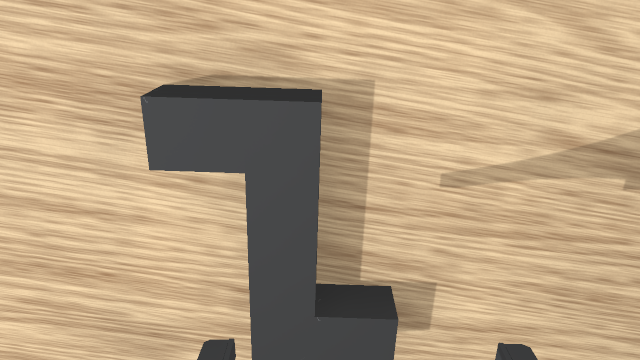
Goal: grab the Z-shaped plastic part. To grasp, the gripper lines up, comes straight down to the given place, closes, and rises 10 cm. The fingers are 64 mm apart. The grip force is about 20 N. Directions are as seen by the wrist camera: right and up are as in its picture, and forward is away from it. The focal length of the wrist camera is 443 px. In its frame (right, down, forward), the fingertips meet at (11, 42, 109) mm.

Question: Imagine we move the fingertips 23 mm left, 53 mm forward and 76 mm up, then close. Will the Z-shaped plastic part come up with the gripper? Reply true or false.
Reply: false
